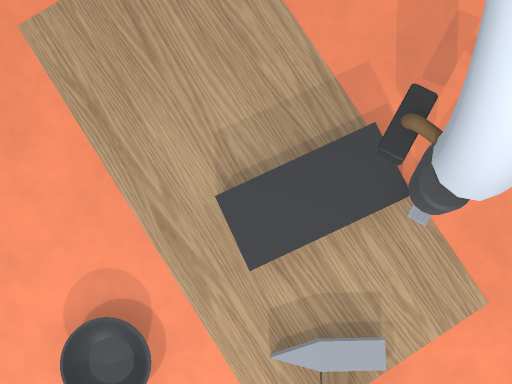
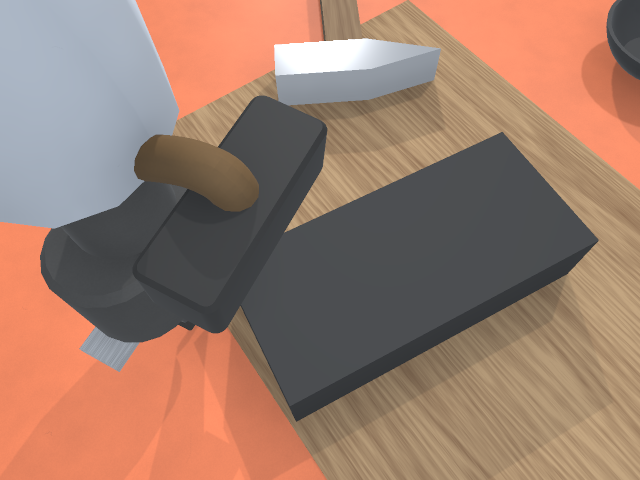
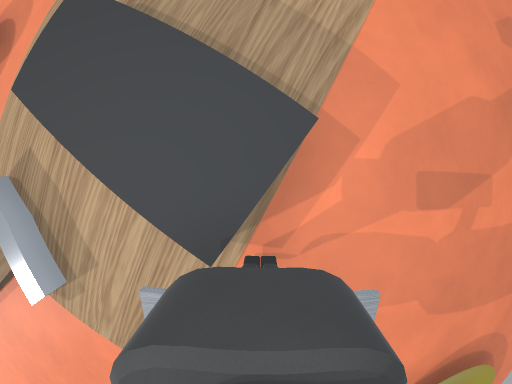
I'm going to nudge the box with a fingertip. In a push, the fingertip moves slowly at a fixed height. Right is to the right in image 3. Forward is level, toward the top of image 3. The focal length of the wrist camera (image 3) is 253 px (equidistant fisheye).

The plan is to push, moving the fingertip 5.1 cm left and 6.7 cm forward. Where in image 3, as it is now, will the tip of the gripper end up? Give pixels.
(179, 159)

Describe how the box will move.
It slides along with almost no turn.
